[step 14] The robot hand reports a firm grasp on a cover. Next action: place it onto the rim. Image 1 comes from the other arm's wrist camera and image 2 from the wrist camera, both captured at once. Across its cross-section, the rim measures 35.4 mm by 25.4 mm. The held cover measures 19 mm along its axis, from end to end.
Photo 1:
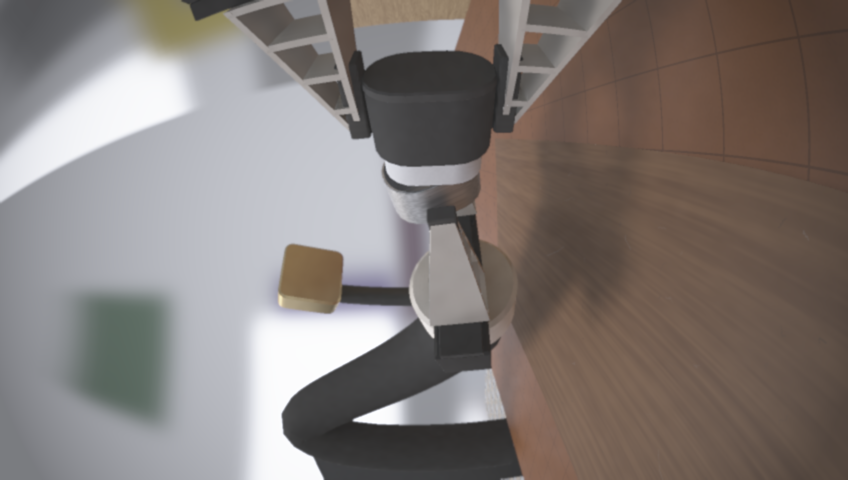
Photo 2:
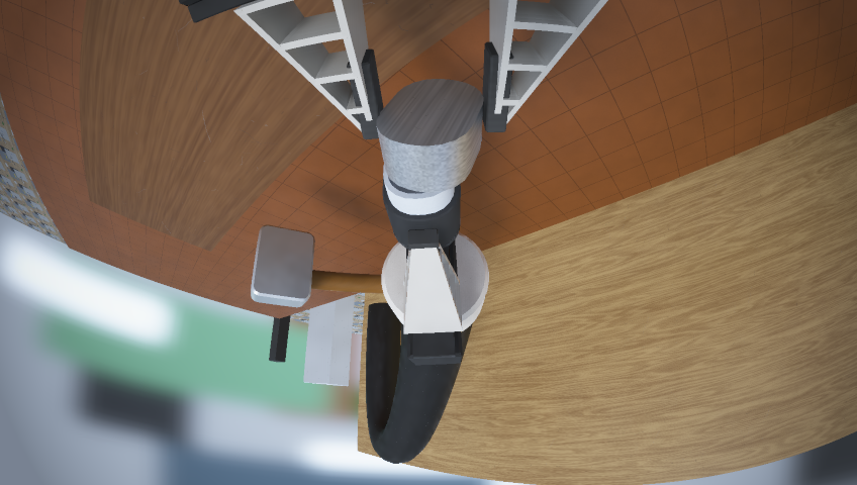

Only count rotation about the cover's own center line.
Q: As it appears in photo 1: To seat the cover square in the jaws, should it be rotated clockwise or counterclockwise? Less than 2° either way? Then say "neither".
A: clockwise
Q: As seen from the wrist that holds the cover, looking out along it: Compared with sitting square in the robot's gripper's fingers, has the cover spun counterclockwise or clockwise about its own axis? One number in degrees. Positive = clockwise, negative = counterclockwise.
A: 22
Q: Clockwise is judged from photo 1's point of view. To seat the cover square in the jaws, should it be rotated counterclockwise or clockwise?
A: clockwise
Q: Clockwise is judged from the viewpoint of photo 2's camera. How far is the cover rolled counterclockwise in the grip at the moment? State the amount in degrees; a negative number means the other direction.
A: -22
